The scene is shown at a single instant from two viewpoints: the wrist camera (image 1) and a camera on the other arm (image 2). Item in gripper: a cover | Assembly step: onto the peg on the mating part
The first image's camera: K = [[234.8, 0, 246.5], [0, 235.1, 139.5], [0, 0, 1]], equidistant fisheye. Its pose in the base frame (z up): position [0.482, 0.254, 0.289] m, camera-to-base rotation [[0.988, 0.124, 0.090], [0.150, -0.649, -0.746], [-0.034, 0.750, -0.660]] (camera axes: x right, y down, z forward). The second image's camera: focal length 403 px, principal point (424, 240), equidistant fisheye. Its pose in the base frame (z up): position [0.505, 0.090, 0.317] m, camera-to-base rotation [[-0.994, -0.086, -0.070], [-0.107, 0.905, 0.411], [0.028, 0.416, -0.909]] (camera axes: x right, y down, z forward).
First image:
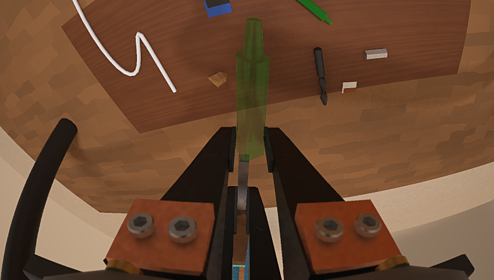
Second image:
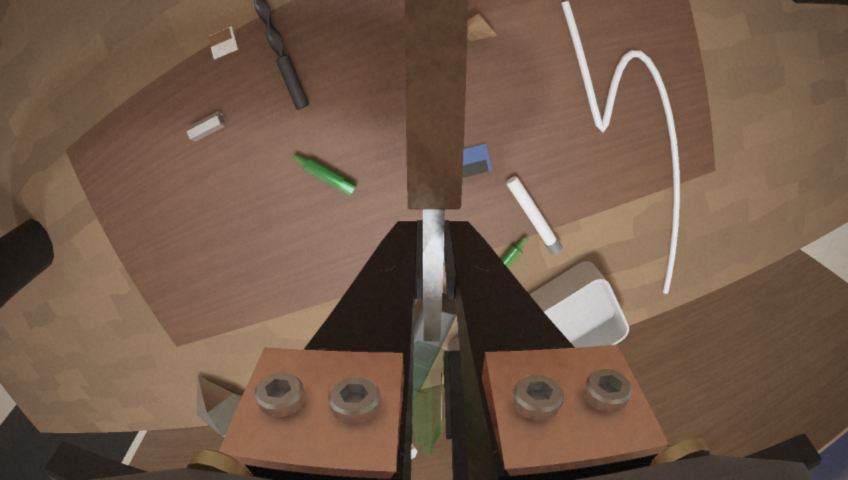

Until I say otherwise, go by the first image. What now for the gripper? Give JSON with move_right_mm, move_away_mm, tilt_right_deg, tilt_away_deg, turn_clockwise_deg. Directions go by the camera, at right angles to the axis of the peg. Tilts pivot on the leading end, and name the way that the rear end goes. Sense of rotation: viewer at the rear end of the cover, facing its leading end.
{"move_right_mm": -2.5, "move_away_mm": 1.6, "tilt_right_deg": 1, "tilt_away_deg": 1, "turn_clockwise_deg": 28}
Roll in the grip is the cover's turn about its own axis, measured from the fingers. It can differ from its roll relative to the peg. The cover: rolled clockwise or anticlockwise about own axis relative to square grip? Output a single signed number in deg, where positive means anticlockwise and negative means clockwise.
28
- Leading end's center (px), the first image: (249, 151)
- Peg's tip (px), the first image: (243, 157)
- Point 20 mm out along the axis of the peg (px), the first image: (245, 124)
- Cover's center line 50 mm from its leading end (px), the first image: (253, 44)
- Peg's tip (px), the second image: (431, 336)
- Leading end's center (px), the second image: (423, 354)
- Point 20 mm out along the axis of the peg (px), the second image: (430, 378)
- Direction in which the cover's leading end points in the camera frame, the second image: [-0.03, -0.87, -0.49]
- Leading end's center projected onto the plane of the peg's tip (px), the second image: (423, 340)
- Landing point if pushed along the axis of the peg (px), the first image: (249, 160)
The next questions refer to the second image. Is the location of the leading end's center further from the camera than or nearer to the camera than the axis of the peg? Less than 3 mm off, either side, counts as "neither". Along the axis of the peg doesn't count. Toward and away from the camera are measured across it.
neither
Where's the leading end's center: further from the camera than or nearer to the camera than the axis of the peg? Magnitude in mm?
Nearer, 1.7 mm
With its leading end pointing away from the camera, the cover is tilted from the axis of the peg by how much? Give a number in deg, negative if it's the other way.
1
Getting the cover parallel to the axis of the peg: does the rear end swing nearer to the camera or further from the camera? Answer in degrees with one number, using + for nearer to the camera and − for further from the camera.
-1
